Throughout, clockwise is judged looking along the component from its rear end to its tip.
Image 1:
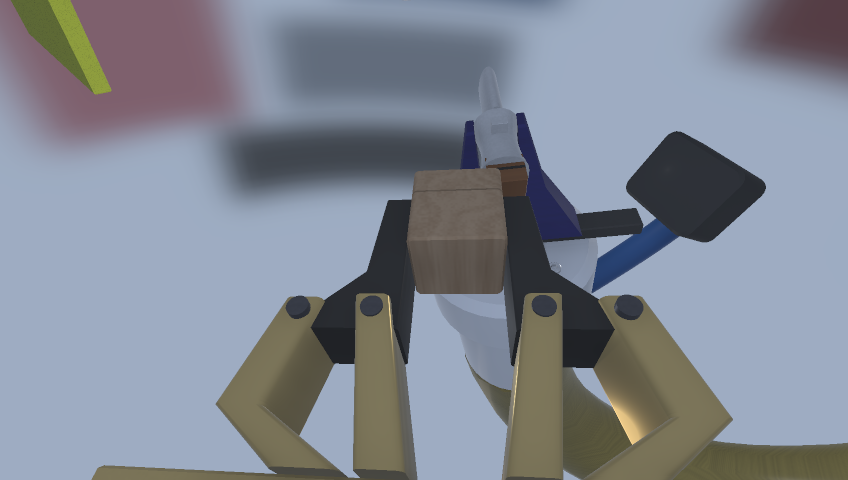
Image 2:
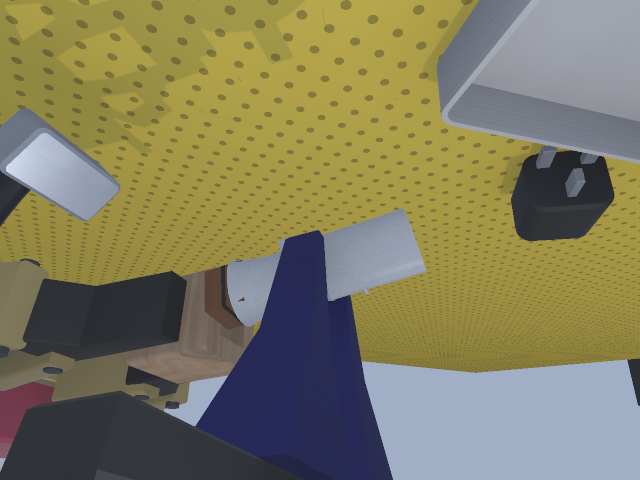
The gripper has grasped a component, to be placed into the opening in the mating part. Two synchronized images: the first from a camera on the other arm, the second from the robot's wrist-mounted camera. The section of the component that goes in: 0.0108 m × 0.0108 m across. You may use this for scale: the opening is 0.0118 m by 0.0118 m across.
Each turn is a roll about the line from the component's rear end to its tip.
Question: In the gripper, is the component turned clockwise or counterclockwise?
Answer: counterclockwise
